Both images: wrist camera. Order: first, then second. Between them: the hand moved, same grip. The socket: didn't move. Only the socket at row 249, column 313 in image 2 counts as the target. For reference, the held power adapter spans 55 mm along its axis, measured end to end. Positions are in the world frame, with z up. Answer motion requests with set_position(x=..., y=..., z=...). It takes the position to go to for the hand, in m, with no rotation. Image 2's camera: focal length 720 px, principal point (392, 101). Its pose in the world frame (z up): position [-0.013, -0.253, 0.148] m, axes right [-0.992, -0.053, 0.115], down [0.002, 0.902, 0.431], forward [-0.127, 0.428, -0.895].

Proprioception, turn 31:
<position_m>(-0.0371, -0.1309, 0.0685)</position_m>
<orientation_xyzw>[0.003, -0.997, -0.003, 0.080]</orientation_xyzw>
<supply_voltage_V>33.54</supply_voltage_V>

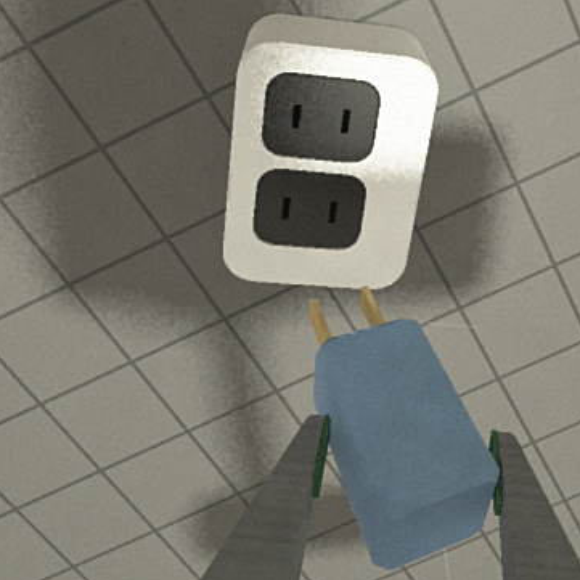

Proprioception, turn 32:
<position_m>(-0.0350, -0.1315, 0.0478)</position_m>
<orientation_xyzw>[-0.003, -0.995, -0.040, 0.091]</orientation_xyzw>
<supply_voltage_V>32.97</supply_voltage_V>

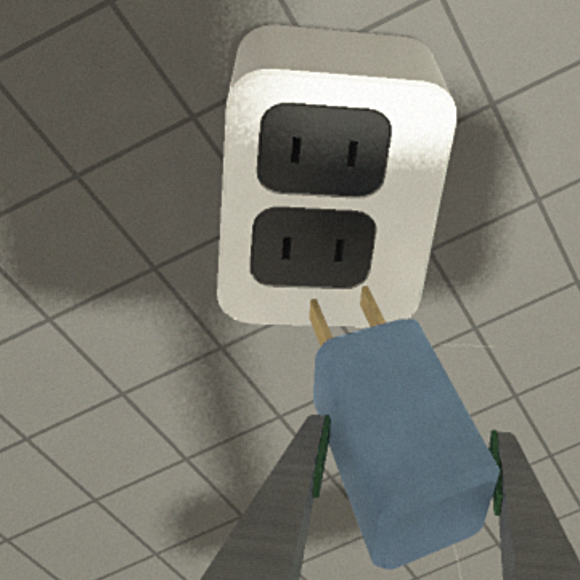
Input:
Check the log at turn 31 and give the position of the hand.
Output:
(-0.0371, -0.1309, 0.0685)
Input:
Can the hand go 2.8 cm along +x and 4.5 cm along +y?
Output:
set_position(x=-0.0070, y=-0.0865, z=0.0478)
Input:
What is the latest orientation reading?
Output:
[-0.003, -0.995, -0.040, 0.091]
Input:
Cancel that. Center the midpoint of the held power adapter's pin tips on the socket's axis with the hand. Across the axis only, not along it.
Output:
set_position(x=-0.0292, y=-0.1398, z=0.0478)
